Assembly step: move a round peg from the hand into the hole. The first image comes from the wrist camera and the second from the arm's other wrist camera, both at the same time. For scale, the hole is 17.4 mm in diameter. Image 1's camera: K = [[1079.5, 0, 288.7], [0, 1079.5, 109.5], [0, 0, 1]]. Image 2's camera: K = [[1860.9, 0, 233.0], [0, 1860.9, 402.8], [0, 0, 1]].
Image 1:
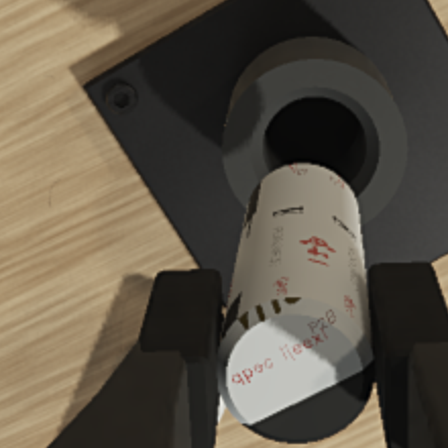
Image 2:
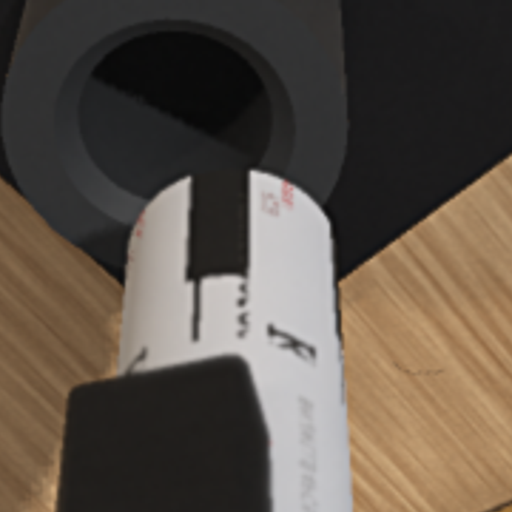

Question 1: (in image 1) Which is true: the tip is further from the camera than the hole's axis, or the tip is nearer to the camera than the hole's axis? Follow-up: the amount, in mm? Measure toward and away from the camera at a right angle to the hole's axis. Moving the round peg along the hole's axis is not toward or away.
Further, 4.9 mm
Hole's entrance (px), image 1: (315, 150)
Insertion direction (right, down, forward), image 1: [-0.01, -0.23, 0.97]
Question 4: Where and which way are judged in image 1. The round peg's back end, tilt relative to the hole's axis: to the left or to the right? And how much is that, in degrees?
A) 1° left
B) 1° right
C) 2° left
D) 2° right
C
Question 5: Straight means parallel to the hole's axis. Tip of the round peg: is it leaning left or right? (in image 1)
Right.
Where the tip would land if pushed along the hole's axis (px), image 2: (237, 143)
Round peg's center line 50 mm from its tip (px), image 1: (295, 372)
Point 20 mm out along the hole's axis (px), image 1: (319, 186)
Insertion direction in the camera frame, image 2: [0.02, -0.60, 0.80]
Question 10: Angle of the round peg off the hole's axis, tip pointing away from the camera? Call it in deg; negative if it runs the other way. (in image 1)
0
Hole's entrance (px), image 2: (174, 131)
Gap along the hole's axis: 17.7 mm
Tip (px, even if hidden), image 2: (233, 249)
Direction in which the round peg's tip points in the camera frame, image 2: [0.01, -0.62, 0.78]
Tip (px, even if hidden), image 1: (302, 215)
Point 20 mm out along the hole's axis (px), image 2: (162, 252)
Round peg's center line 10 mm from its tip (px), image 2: (231, 322)
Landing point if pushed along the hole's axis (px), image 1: (300, 180)
